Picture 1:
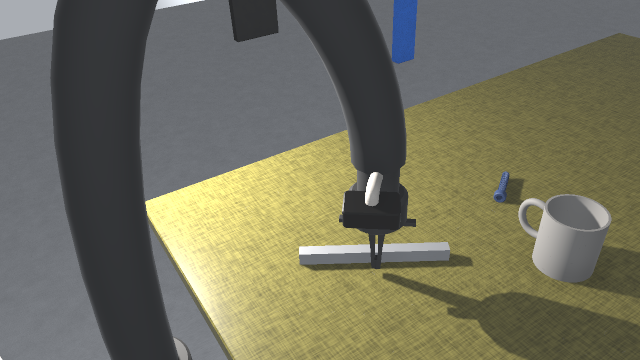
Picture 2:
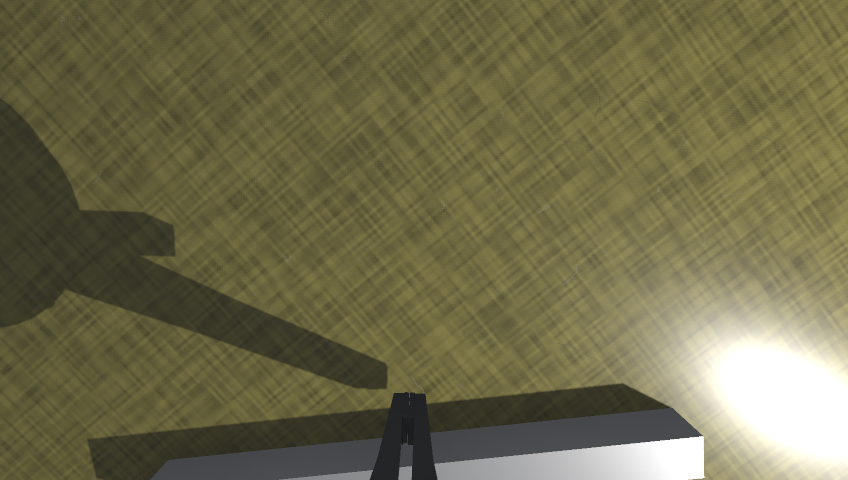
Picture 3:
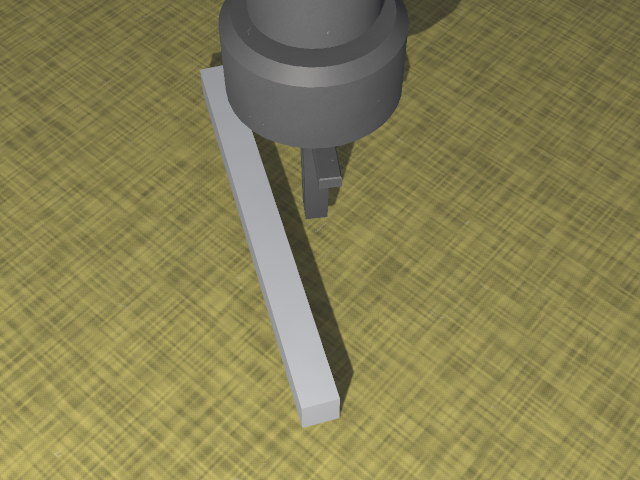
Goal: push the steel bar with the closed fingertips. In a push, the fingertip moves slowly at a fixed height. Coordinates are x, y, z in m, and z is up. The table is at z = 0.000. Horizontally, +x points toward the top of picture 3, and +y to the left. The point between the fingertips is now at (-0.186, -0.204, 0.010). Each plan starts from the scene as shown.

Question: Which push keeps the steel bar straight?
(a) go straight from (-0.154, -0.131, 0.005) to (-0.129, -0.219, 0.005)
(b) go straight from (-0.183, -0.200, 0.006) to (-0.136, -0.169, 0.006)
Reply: (b)

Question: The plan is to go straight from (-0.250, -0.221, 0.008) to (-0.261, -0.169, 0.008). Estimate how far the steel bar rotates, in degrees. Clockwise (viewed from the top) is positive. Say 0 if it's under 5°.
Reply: 20

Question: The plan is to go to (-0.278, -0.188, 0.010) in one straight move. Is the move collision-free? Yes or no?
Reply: No

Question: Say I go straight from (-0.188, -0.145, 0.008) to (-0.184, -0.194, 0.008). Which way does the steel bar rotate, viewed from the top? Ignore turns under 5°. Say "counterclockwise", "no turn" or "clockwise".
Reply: clockwise

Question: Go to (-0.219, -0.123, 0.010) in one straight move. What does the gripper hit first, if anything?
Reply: The steel bar

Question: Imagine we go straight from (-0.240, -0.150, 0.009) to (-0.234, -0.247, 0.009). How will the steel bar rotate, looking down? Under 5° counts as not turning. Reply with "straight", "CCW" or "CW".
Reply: CCW

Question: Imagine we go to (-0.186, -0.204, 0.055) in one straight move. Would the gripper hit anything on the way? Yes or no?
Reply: No

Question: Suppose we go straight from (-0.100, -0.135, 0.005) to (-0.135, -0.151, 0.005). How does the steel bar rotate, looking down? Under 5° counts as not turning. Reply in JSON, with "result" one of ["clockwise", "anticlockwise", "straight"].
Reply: {"result": "straight"}
